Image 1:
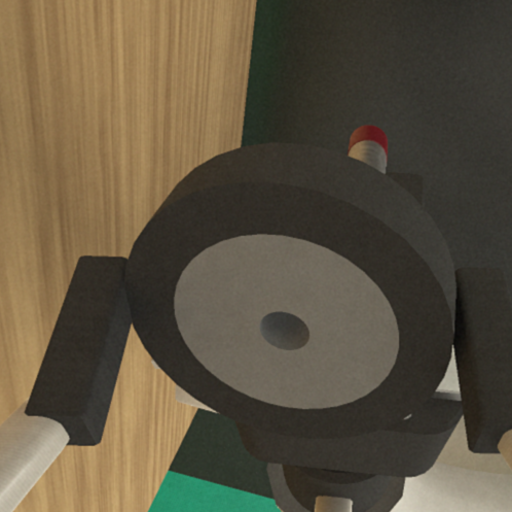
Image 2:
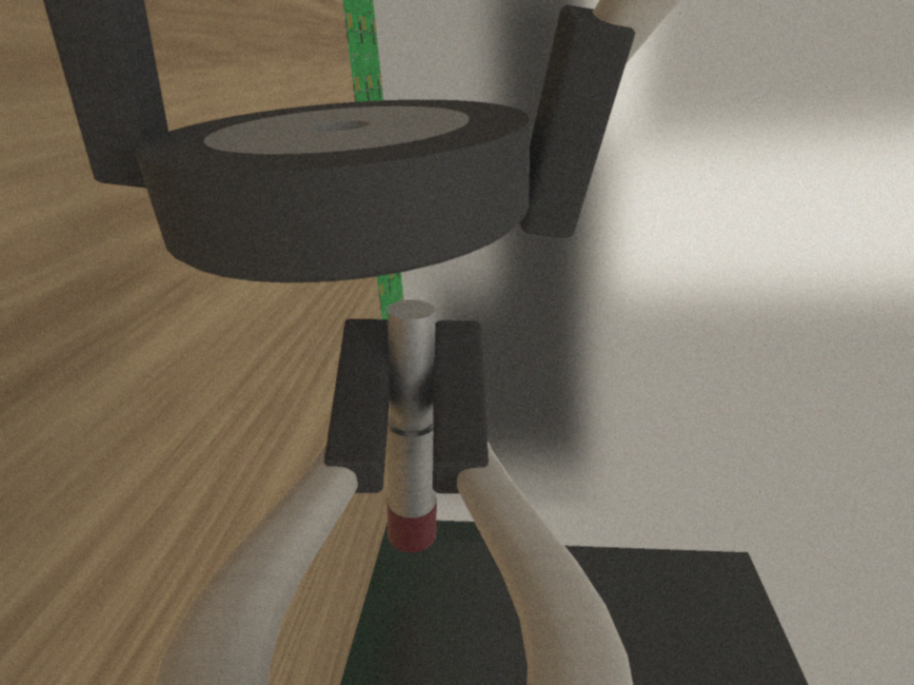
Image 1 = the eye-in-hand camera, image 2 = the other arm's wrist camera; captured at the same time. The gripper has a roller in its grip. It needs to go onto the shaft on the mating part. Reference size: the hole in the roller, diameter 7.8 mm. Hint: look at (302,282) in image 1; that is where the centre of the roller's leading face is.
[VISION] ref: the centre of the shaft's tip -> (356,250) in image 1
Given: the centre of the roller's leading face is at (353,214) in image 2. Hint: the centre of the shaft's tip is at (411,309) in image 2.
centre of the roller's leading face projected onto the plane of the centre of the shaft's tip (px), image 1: (311,237)
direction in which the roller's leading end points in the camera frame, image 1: [0.17, -0.63, 0.76]
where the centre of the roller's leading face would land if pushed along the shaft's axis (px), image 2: (357,303)
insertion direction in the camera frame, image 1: [0.08, -0.62, 0.78]

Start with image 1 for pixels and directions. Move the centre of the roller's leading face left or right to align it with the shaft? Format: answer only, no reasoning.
right

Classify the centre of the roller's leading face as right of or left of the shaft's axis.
left

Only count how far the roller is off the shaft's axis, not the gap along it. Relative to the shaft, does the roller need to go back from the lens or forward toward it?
Back from the lens, 1.3 mm.

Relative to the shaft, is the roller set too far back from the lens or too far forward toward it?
Too far forward toward the lens, 1.3 mm.

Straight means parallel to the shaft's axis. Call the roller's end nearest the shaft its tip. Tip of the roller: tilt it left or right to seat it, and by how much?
Left by 5°

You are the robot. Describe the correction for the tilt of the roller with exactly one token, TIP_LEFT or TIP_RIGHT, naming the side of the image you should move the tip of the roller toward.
TIP_LEFT
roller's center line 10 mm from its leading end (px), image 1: (287,322)
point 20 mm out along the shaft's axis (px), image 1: (349,319)

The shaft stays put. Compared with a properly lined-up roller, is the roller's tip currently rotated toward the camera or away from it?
The tip is rotated 2° toward the camera.
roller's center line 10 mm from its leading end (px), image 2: (342,142)
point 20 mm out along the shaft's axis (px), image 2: (411,177)

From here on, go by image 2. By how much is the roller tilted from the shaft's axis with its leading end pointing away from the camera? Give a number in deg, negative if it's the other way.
1

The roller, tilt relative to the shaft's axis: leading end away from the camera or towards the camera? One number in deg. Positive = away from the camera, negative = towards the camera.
1
